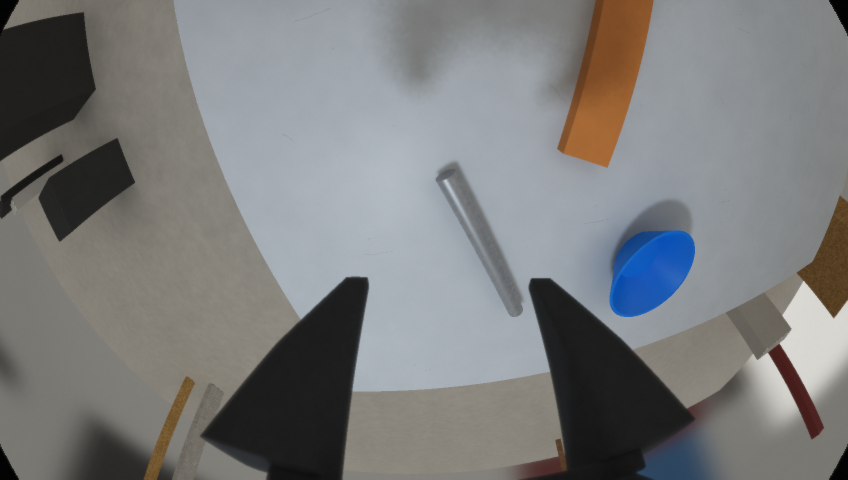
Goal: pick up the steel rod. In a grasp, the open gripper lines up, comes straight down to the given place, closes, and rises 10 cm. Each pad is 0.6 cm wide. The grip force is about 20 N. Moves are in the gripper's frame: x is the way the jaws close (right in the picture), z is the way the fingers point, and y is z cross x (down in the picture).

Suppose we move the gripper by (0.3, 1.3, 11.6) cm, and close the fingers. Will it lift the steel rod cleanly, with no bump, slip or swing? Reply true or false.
false
